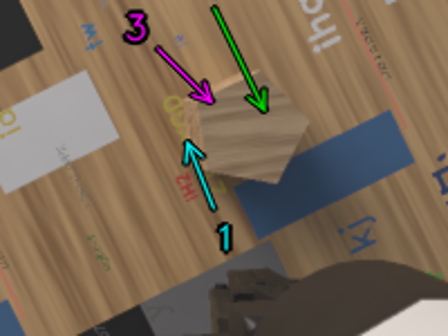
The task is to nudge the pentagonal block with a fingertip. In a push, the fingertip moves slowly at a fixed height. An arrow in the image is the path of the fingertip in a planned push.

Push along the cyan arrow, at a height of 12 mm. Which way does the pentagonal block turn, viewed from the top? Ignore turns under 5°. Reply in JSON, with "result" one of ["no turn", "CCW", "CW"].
{"result": "CW"}
